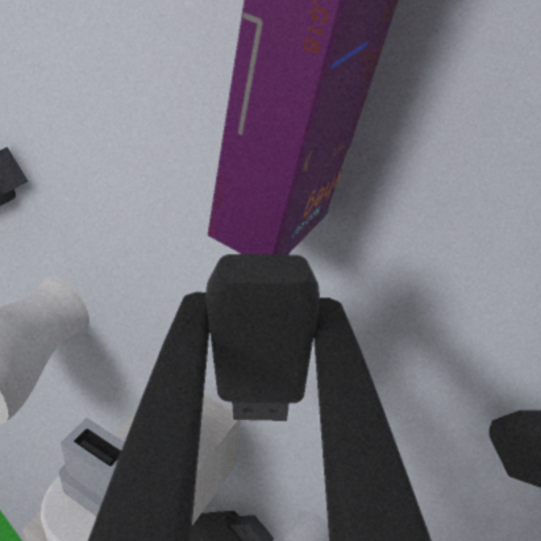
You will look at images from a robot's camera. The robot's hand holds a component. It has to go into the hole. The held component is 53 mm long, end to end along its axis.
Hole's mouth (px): [98, 447]
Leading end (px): [260, 411]
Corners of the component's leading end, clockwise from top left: [233, 401], [287, 402], [287, 421], [233, 420]
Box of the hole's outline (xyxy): [72, 427, 124, 467]
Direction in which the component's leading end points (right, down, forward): [0.04, 0.60, 0.80]
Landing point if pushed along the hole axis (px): [252, 461]

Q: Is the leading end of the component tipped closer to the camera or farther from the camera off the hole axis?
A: Farther

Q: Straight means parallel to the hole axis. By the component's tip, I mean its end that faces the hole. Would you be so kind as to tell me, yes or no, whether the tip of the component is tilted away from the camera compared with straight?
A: Yes

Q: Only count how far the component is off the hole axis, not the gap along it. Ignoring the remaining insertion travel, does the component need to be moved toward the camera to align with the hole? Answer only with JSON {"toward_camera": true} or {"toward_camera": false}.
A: {"toward_camera": false}

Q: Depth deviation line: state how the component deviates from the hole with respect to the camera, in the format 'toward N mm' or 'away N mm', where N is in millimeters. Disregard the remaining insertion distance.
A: toward 5.3 mm

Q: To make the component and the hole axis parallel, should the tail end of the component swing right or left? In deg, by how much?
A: 6° right

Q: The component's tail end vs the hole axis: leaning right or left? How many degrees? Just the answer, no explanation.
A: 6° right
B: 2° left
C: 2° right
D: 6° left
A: D

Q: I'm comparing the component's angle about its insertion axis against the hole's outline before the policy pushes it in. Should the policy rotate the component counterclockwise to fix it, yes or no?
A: No.

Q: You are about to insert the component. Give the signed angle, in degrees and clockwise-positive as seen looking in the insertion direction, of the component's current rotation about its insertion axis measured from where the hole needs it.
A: -31°
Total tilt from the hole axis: 14°
